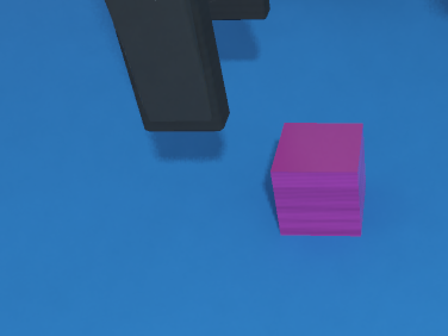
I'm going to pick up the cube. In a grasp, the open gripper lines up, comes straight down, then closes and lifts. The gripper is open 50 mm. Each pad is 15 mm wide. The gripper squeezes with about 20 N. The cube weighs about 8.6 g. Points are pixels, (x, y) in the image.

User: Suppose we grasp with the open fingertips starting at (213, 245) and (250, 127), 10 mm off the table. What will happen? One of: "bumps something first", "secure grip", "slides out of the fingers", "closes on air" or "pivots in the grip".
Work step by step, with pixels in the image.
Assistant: Way in: clear.
Between the pads: nothing. They close 5 mm to the side of it.
Answer: closes on air
